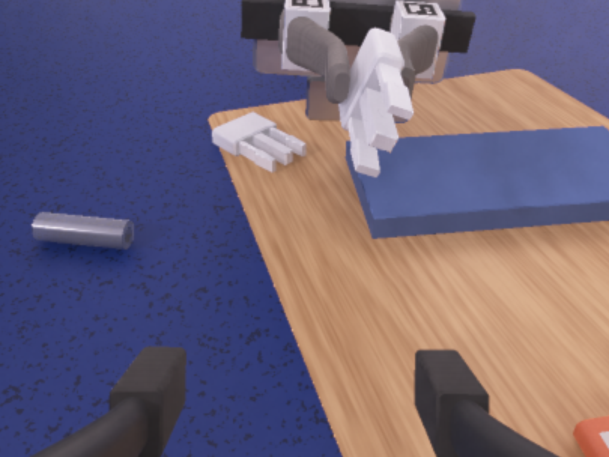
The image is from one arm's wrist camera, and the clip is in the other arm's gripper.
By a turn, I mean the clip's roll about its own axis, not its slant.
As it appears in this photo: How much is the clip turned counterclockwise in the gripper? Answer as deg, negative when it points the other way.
-17
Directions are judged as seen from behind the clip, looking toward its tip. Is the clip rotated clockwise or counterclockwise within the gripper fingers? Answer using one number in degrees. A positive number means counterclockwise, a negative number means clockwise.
+17
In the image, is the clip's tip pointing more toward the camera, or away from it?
toward
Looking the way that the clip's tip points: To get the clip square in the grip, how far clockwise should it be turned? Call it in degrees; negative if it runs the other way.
+17
